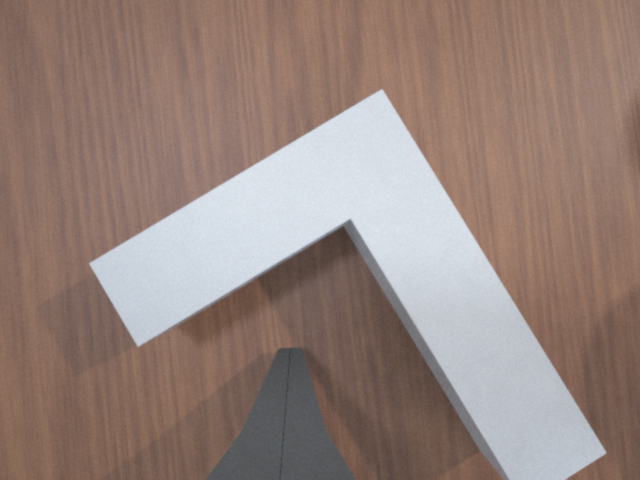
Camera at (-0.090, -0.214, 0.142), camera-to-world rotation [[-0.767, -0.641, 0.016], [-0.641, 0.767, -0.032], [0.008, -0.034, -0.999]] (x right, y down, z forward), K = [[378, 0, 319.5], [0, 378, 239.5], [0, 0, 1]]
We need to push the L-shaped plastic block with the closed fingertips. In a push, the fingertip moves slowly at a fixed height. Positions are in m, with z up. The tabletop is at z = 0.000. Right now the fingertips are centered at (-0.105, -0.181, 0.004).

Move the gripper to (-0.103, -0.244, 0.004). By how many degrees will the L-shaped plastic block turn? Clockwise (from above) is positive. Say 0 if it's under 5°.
0

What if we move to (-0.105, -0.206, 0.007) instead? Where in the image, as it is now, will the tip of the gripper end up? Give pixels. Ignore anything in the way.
(335, 298)

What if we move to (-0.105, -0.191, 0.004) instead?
(308, 330)

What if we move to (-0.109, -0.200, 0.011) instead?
(334, 321)
